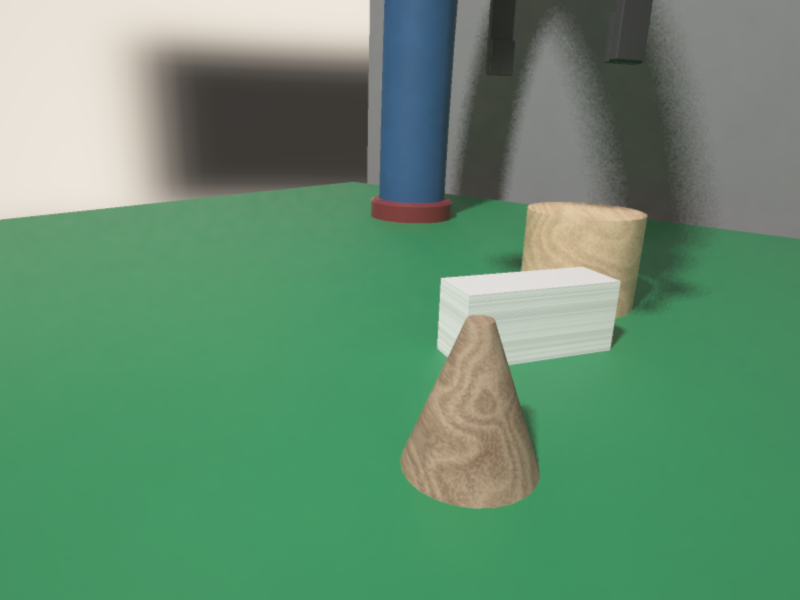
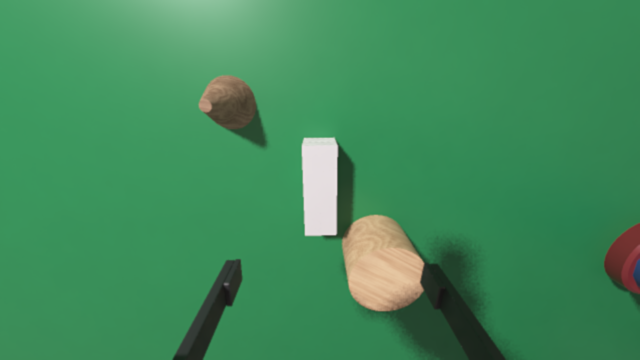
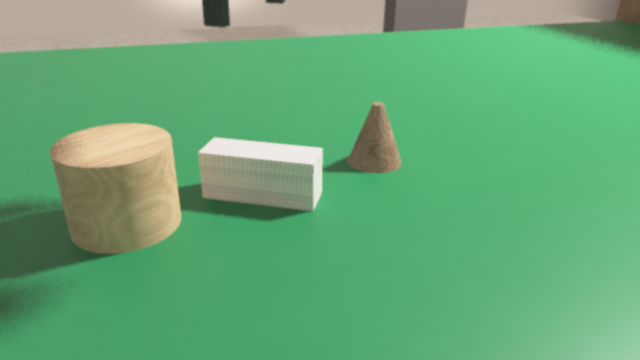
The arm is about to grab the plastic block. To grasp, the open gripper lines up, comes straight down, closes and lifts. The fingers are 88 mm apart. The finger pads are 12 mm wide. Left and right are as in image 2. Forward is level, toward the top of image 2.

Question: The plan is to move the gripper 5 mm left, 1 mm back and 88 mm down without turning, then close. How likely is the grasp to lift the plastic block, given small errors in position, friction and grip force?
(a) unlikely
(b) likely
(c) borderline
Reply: a

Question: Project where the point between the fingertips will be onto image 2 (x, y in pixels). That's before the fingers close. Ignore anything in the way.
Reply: [320, 199]

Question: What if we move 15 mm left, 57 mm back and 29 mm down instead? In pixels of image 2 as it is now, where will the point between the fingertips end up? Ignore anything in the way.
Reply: [306, 310]

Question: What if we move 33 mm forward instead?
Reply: [333, 210]

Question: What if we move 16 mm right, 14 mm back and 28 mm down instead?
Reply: [354, 258]

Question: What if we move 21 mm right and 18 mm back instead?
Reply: [372, 299]
